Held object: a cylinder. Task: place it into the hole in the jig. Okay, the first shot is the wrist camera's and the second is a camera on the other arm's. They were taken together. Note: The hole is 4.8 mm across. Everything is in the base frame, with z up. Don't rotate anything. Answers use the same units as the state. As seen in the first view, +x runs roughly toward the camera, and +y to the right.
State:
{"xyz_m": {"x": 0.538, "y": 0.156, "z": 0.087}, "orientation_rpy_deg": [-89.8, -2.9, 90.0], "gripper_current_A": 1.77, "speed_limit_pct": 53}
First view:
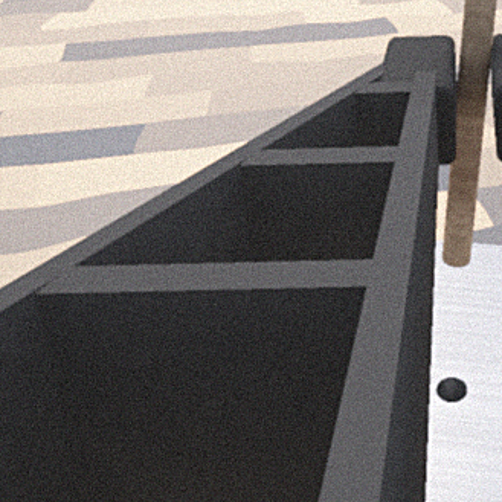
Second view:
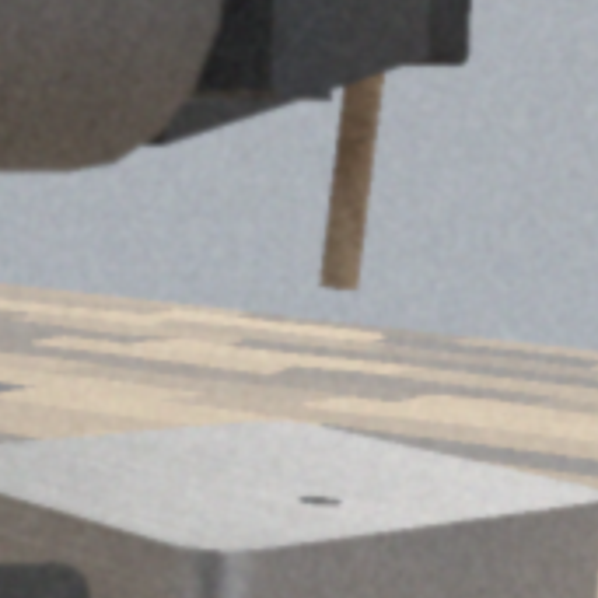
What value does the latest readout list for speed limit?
53%
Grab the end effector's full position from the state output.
{"x": 0.538, "y": 0.156, "z": 0.087}
